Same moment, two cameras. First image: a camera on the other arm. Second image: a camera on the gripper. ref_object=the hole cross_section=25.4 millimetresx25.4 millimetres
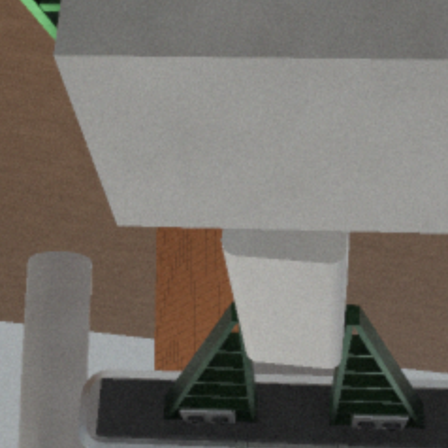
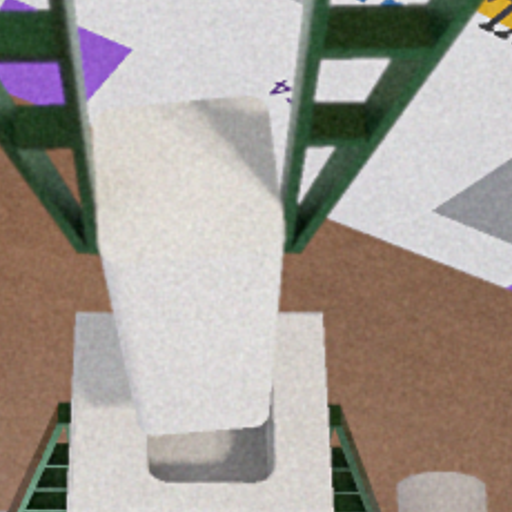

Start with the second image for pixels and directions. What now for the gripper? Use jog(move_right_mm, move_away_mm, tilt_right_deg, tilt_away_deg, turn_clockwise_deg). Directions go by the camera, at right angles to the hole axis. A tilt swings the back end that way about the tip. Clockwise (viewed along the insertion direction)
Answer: jog(2.6, 1.7, 2, 2, 5)
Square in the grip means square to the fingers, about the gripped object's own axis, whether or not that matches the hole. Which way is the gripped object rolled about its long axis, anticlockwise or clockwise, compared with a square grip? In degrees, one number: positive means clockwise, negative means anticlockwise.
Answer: -5
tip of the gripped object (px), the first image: (288, 202)
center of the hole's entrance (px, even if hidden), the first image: (273, 121)
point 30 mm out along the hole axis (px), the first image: (273, 195)
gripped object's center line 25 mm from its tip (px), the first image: (291, 253)
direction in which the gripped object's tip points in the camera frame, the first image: [-0.09, -0.47, -0.88]
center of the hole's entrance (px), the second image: (210, 421)
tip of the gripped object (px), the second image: (199, 369)
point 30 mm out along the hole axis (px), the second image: (214, 360)
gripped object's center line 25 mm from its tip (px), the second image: (195, 312)
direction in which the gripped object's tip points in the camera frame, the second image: [0.09, 0.41, 0.91]
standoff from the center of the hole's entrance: 3.0 cm
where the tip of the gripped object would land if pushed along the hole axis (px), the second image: (196, 428)
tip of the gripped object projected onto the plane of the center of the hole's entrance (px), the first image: (289, 130)
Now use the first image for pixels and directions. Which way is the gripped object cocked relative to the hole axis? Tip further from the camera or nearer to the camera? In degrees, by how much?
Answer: 2° further
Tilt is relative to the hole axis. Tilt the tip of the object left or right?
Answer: Right
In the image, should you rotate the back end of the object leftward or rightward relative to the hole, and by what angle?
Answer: Leftward, 2°
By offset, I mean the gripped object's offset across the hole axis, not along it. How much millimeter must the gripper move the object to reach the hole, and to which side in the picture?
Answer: 3 mm to the left
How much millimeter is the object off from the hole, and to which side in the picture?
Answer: 3 mm to the right
